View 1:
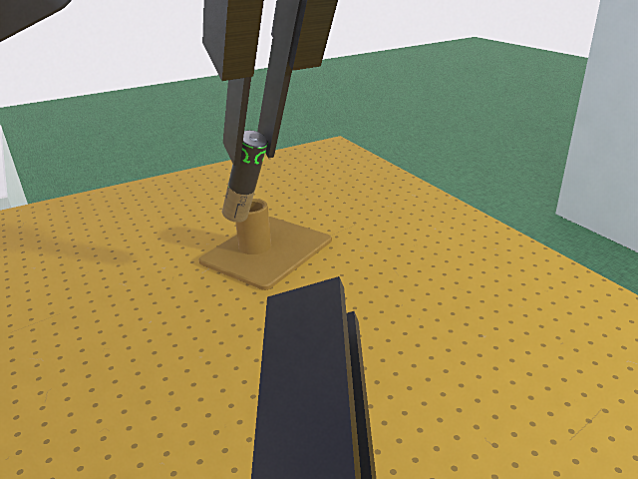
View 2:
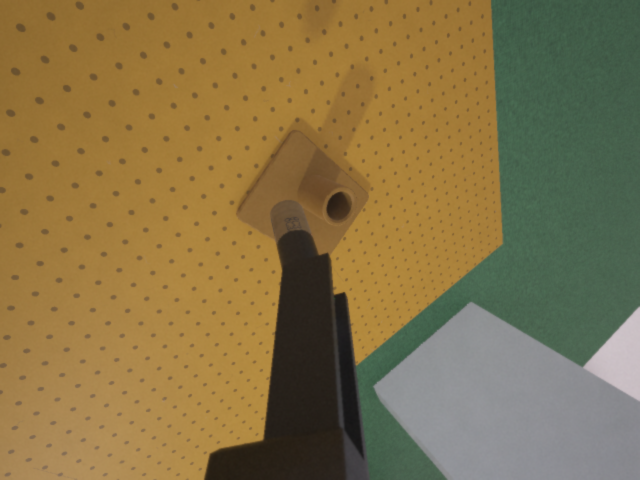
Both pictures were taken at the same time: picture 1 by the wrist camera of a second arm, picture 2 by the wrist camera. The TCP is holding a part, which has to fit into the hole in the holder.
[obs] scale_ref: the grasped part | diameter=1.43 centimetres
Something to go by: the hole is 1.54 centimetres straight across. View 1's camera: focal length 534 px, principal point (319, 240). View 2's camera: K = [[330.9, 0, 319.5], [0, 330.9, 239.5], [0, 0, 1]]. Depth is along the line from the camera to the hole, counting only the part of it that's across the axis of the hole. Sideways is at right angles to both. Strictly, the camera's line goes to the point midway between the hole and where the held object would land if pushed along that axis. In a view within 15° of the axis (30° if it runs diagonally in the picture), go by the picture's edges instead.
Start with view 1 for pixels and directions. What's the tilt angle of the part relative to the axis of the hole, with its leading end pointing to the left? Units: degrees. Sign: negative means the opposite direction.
16

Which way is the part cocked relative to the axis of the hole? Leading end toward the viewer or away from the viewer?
Away

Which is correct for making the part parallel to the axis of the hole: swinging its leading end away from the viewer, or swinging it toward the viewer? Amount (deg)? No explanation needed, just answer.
16° toward

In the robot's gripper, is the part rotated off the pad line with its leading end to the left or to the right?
Left

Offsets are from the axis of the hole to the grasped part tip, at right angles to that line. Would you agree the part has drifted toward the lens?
Yes

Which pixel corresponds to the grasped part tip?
(234, 213)

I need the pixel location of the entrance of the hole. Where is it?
(250, 205)

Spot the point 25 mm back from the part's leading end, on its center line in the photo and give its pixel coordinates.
(243, 178)

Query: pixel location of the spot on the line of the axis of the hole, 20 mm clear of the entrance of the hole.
(247, 175)

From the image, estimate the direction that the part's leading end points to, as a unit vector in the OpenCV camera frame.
[-0.29, 0.70, 0.65]

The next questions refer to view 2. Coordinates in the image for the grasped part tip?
(286, 213)

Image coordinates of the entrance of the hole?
(340, 206)

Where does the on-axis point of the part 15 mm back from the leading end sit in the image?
(293, 236)

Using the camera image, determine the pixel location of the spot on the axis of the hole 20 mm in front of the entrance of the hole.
(364, 218)

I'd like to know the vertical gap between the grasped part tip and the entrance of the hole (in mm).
13

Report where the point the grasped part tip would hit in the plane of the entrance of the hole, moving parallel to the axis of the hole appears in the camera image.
(274, 204)

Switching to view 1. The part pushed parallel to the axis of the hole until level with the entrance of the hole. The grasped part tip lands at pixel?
(237, 234)

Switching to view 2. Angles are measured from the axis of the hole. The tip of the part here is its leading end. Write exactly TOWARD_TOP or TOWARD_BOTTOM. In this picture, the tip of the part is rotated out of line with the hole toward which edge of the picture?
TOWARD_TOP

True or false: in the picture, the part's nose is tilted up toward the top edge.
True
